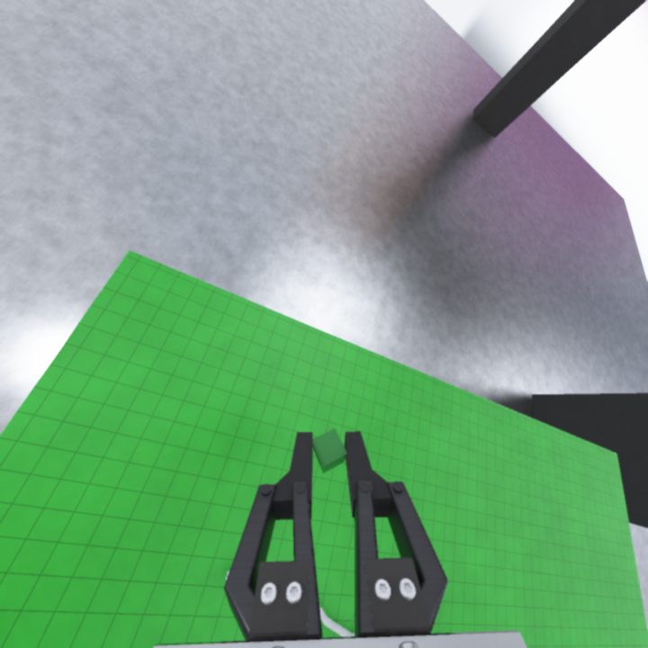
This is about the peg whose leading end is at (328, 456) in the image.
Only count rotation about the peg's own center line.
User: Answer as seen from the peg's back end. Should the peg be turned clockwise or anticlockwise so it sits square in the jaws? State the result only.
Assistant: clockwise

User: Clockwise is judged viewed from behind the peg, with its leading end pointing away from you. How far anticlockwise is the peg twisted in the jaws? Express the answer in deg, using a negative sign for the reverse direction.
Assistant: 24

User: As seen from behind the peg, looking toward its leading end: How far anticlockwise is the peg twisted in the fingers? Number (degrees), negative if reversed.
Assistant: 24

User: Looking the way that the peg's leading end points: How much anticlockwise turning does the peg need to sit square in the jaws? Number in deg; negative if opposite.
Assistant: -24
